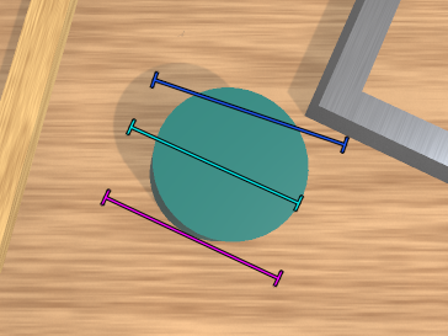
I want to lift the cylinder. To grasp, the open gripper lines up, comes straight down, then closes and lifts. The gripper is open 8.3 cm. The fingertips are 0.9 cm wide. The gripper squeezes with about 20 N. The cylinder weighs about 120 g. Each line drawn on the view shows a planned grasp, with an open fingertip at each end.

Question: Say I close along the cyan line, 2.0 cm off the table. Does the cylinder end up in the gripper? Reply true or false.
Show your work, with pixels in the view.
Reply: Open fingertips: (131, 127) and (298, 203)
Way in: clear.
The fingers overlap it by 1.9 cm from their tips.
Width at the pads: 6.4 cm
Once gripped, the pads press on it head-on.
Weight: about 120 g
Center of mass: (222, 168), 0.1 cm horizontally from the middle of where it's gripped
The pads can hold that.
Answer: true
